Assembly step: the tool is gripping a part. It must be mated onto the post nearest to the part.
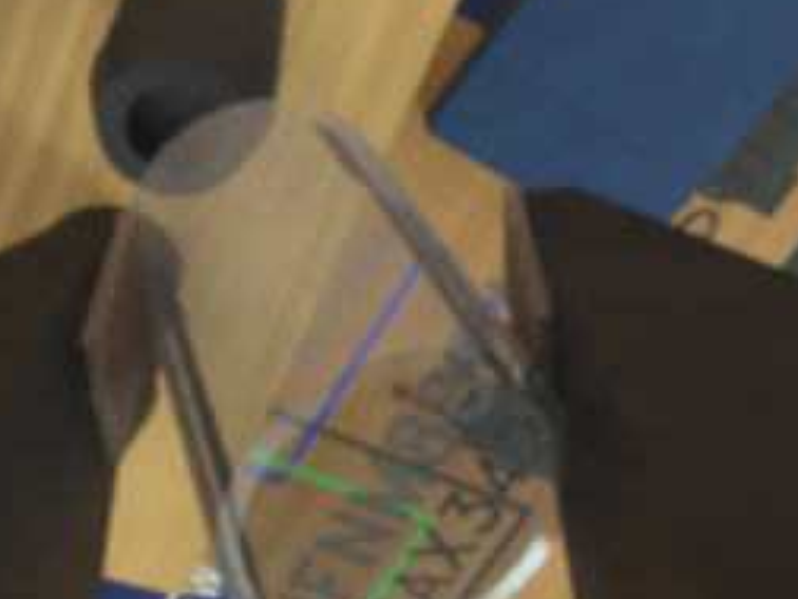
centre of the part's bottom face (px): (262, 221)
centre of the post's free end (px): (174, 129)
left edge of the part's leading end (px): (128, 213)
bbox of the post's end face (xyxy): [96, 58, 251, 196]
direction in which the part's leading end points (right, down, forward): [-0.33, -0.39, 0.86]
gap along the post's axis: 1.58 cm
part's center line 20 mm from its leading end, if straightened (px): (243, 390)
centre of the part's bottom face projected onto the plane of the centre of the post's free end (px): (273, 127)

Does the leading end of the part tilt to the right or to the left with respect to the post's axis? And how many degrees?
15° left

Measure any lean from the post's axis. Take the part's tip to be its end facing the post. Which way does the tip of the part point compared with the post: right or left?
Left

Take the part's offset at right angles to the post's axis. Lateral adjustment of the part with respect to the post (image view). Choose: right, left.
Left

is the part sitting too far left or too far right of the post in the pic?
too far right

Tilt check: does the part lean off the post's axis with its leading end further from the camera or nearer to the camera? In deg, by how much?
6° further

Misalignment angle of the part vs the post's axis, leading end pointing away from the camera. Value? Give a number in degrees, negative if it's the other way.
6
